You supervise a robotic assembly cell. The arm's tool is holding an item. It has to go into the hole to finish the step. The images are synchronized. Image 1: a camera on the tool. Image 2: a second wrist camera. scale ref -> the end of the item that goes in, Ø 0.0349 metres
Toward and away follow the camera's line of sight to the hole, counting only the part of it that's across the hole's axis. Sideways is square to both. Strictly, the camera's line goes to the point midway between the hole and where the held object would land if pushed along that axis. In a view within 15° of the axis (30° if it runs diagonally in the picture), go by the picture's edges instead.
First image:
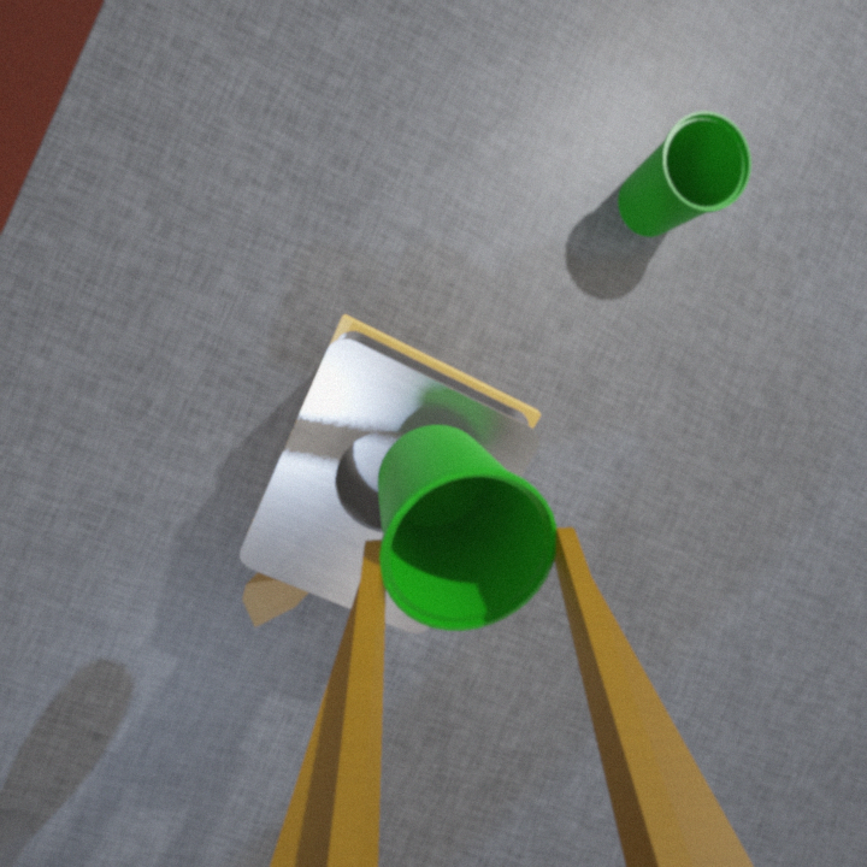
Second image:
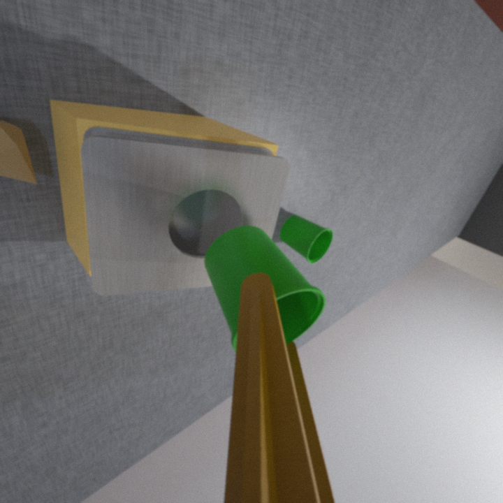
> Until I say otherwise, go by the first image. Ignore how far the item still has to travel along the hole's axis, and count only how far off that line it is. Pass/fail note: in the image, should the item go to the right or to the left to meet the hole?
To the left

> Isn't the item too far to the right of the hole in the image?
Yes

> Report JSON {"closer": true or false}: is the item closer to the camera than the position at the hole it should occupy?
{"closer": true}

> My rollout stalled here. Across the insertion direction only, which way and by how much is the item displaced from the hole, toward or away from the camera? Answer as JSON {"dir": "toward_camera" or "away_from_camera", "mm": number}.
{"dir": "toward_camera", "mm": 8.5}

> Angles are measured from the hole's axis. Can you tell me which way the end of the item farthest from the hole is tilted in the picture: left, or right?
Right
